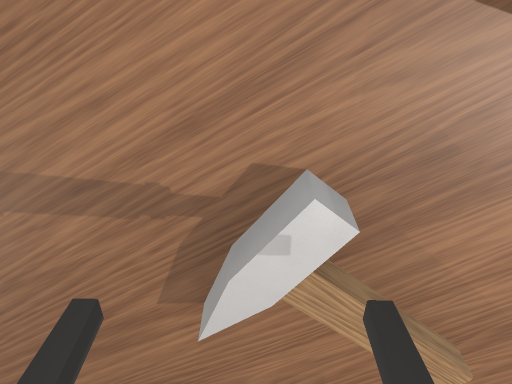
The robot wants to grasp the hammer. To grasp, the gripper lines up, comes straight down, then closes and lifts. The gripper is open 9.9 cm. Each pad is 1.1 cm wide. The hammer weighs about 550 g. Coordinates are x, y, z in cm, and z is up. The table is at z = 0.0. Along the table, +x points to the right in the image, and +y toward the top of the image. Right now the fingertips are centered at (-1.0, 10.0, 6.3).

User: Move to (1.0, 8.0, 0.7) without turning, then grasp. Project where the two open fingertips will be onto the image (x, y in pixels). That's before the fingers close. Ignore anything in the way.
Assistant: (185, 252) and (369, 253)

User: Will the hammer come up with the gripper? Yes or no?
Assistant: Yes

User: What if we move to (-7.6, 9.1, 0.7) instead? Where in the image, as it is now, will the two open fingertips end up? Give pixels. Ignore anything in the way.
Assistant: (19, 236) and (208, 237)

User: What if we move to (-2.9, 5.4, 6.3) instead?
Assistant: (80, 381) and (305, 382)
